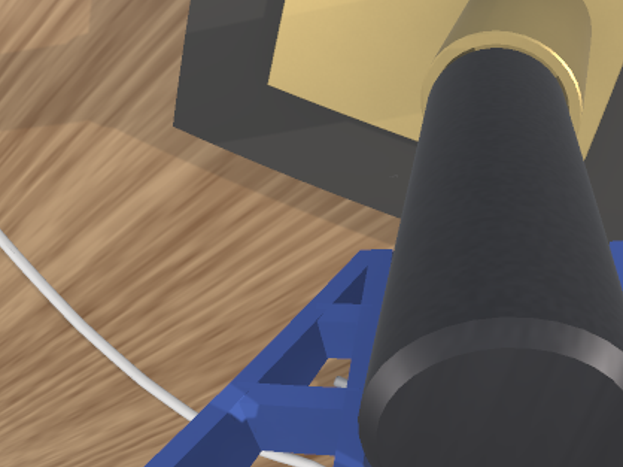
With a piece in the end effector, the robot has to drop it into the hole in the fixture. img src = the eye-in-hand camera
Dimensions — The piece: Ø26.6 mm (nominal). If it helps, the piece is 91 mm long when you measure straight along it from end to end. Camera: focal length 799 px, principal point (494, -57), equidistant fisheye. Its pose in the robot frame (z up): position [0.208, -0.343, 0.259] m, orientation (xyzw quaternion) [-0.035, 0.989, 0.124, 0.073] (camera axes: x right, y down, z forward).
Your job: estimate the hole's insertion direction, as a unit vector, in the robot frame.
[0.00, 0.00, -1.00]
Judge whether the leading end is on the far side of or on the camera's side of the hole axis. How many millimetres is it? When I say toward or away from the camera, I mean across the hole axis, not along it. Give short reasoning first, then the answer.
Leading end at (496, 112), hole at (500, 108)
Gap along the axis ≈ 4.2 mm
Pushed straight in, it lands at (499, 103)
Its miss has a component of 4.6 px towards the camera
Scale that way ≈ 4.55 px/mm
Offset = 4.6 / 4.55 = 1.0 mm
So: 1.0 mm to the camera's side
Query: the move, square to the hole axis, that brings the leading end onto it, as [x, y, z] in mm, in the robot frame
[-0.2, 1.1, 0.0]
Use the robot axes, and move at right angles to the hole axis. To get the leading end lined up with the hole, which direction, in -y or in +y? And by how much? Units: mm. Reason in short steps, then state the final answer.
Move right ≈ 0.4 mm, along [-0.97, 0.24, 0.00]
Move away from the camera ≈ 1.0 mm, along [0.24, 0.97, 0.00]
y: 0.4 × 0.24 + 1.0 × 0.97 = 1.1 mm
So: 1.1 mm +y
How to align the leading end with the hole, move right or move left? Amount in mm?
0.4 mm right
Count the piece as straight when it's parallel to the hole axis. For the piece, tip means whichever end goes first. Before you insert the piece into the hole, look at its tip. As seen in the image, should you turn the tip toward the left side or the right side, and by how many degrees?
The right side, 7 degrees
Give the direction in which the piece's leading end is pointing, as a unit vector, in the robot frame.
[0.16, 0.13, -0.98]
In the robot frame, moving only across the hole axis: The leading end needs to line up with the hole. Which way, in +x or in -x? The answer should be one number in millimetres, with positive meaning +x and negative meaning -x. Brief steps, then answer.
Move right ≈ 0.4 mm, along [-0.97, 0.24, 0.00]
Move away from the camera ≈ 1.0 mm, along [0.24, 0.97, 0.00]
x: 0.4 × -0.97 + 1.0 × 0.24 = -0.1 mm
So: -0.1
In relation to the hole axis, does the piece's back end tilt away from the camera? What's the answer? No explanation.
No
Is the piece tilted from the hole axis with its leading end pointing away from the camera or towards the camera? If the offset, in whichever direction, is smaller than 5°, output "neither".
Away
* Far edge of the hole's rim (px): (480, 163)
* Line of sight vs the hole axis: 27°
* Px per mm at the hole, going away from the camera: 4.5
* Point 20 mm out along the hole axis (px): (483, 157)
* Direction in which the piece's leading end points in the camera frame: [-0.01, -0.12, 0.99]
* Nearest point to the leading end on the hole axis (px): (496, 117)
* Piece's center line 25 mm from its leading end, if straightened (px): (472, 179)
